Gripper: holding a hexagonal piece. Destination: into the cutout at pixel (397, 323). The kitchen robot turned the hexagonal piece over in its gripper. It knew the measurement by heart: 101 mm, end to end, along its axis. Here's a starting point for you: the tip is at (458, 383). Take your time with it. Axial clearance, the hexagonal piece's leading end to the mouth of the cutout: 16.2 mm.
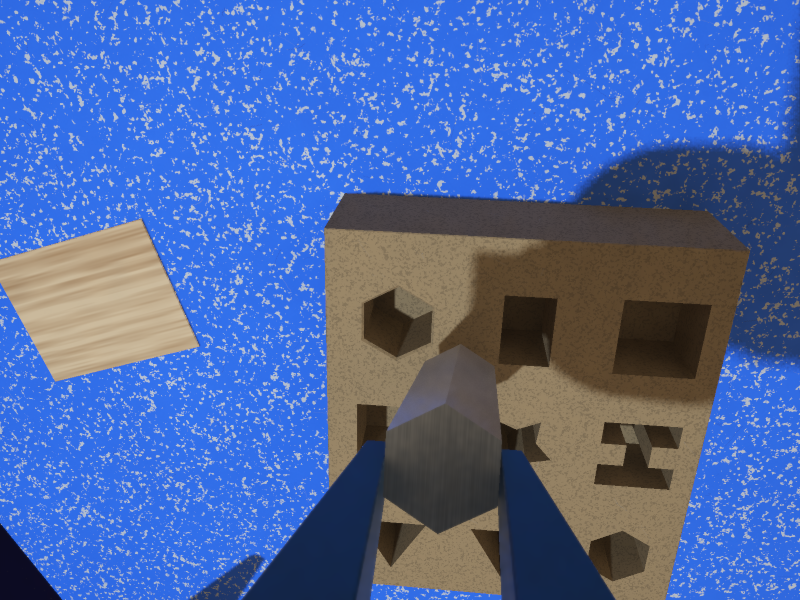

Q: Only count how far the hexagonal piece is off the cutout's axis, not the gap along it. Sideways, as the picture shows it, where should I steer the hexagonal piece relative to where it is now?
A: Further left
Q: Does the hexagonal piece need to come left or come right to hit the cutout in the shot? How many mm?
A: Left, 24.1 mm
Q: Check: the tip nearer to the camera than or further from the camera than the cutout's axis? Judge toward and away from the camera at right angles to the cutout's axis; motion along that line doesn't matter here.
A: further
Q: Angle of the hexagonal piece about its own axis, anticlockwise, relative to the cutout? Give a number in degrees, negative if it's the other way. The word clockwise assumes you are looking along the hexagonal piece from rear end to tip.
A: 0
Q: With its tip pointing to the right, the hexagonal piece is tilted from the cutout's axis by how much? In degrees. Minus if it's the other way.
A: +4
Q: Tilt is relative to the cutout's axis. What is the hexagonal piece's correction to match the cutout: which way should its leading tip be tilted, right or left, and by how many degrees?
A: Left, 4 degrees
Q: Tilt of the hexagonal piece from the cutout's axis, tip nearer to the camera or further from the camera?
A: further
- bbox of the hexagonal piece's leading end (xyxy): [423, 346, 494, 420]
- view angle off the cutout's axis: 26 degrees
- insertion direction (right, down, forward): [0.09, -0.40, 0.91]
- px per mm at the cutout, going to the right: 2.7
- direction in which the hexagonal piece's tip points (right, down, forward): [0.12, -0.06, 0.99]
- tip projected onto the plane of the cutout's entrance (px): (458, 361)
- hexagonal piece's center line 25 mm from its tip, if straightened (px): (457, 423)
